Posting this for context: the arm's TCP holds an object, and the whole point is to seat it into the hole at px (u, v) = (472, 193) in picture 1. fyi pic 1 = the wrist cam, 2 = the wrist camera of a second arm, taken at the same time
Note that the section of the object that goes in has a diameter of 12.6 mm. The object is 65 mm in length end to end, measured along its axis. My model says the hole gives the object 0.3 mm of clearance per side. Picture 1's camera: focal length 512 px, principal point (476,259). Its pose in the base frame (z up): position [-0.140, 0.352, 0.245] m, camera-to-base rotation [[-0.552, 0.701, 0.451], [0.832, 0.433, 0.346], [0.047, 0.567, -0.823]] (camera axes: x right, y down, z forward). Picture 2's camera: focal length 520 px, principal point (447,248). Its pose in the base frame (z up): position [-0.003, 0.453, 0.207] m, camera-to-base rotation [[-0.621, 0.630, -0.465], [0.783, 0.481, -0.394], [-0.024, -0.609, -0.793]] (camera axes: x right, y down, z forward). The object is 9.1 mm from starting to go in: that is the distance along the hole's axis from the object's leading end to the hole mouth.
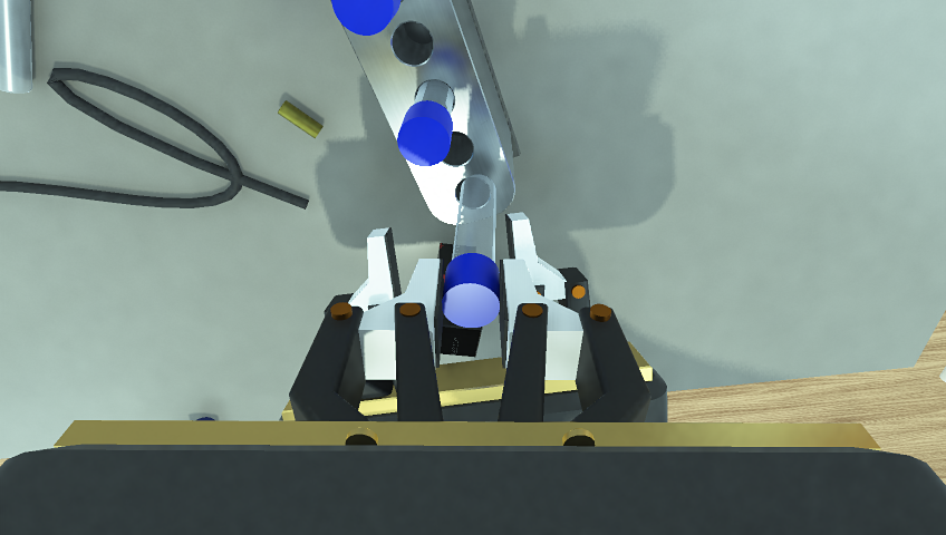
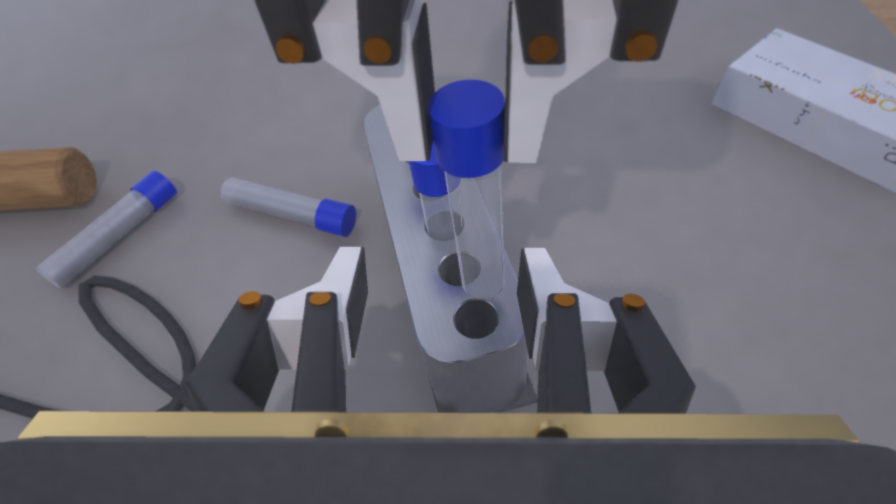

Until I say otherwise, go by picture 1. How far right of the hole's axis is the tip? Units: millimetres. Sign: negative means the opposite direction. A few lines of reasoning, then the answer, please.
Tip at (478,188), hole at (472,193)
Gap along the axis ≈ 9.1 mm
Pushed straight in, it lands at (478,177)
Its miss has a component of 5.2 px right
Scale that way ≈ 2.64 px/mm
Offset = 5.2 / 2.64 = 2.0 mm
Final answer: 2.0
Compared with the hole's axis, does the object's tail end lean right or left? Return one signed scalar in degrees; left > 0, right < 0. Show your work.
Tip at (478,188)
50 mm back along its center line: (472,271)
If it were straight, that would be at (475,273)
The difference has a component of 2.2 px left
At about 3.55 px/mm, that's 2.2 / 3.55 = 0.6 mm
Its tail end leans asin(0.6 / 50) = 1° that way, so its tip points right
Final answer: 1
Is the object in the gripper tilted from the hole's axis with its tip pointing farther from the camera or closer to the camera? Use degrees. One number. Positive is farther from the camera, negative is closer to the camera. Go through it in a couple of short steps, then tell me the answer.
If it were straight, the object would be seen about 28° from end-on
It's seen about 28° from end-on
Its tail end leans 28 - 28 = 0°
Final answer: 0
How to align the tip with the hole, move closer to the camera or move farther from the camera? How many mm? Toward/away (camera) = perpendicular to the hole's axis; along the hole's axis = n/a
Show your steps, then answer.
Picture 1: tip at (478,188), hole at (472,193)
Picture 2: tip at (483,282), hole at (476,318)
Let g be the gap along the axis, d the offset away from picture 1's camera, and s the offset to the right in picture 1
s ≈ 2.0 mm
In picture 1 it looks -1.8 mm out along the axis: 0.48 g + 0.88 d - 0.01 s = -1.8
In picture 2 it looks 10.0 mm out along the axis: 0.48 g - 0.86 d - 0.17 s = 10.0
Solving: g = 9.1 mm, d = -7.0 mm
Final answer: Farther, 7.0 mm
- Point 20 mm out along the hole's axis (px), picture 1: (471,221)
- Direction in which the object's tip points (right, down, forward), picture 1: [0.03, -0.58, 0.81]
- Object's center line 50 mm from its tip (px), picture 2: (471,158)
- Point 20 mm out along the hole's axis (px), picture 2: (472,282)
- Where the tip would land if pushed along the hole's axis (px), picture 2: (484,298)
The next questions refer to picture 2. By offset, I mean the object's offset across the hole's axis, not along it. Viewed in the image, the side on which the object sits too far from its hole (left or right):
Right
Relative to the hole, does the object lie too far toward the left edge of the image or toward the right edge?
It lies too far toward the right edge.
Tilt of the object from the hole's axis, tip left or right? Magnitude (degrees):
Right, 1 deg
